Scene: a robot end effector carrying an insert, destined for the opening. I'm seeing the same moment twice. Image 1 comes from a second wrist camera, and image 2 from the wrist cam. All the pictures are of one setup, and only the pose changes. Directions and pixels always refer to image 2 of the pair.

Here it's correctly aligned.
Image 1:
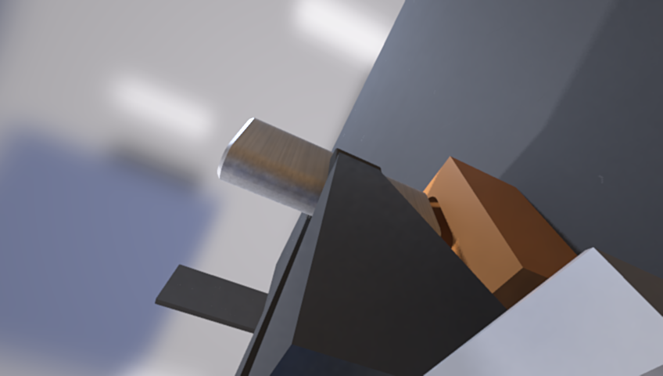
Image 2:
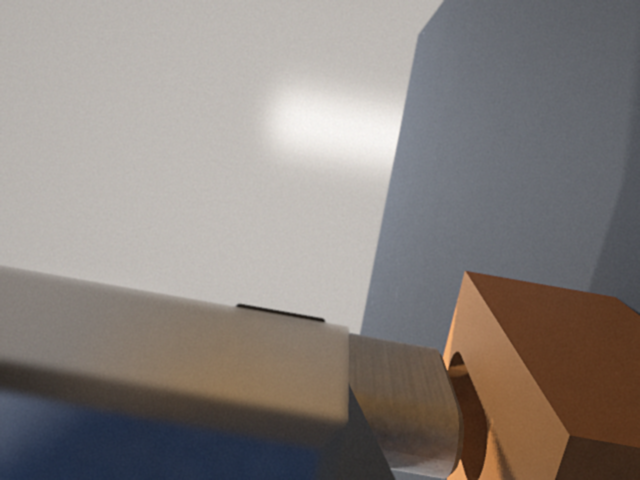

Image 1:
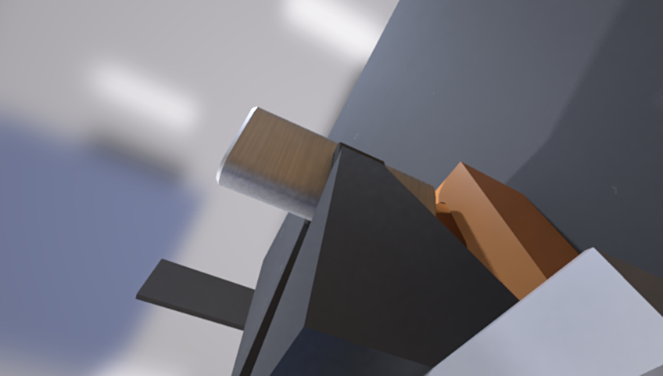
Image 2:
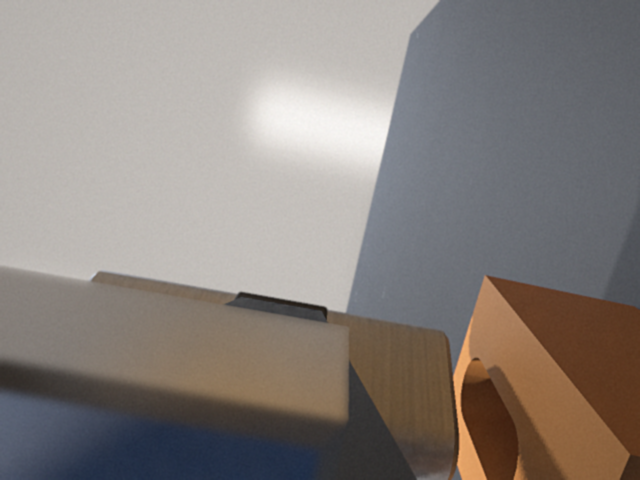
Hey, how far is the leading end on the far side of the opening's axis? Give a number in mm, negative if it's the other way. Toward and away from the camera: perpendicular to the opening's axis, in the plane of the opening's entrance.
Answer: 2.4
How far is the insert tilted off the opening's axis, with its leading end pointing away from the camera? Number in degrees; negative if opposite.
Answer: -3
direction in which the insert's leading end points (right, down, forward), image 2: [0.98, 0.17, -0.01]

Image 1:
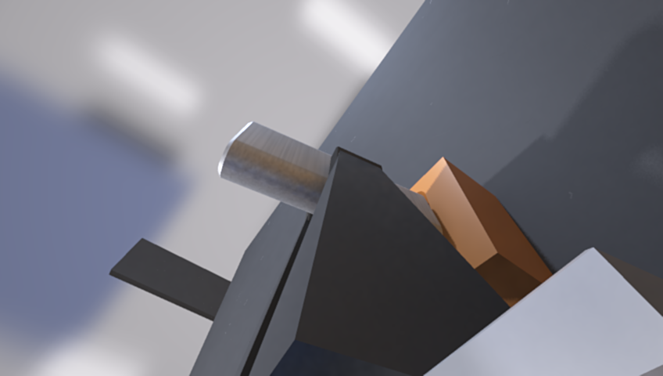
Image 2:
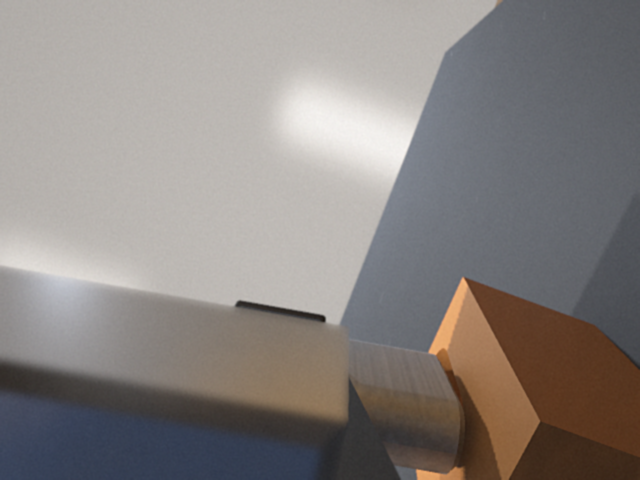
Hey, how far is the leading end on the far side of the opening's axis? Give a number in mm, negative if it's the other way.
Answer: -9.1
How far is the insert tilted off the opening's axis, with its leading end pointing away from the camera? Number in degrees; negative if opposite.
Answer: -3
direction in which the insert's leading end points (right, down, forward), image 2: [0.98, 0.17, -0.01]
